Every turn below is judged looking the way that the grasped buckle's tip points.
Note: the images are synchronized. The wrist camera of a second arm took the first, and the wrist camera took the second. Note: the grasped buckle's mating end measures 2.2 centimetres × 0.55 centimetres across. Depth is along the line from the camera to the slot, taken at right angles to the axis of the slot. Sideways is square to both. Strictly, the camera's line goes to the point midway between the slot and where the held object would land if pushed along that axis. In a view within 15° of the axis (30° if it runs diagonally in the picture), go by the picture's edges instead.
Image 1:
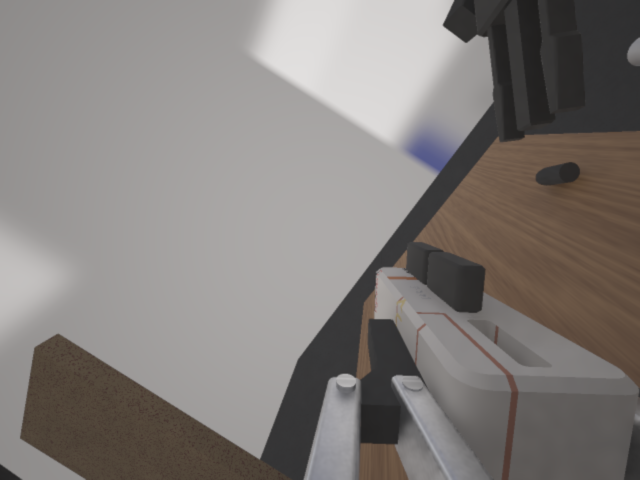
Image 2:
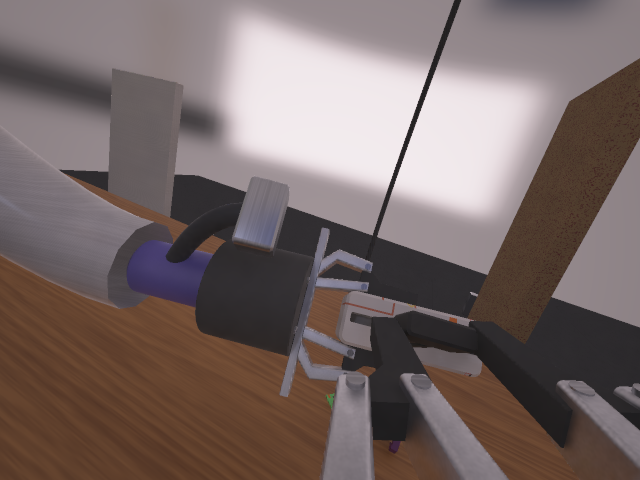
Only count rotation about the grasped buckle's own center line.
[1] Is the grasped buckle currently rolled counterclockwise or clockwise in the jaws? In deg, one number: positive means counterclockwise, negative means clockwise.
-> -12
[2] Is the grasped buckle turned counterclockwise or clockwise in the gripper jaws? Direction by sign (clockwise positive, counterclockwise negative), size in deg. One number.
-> +12
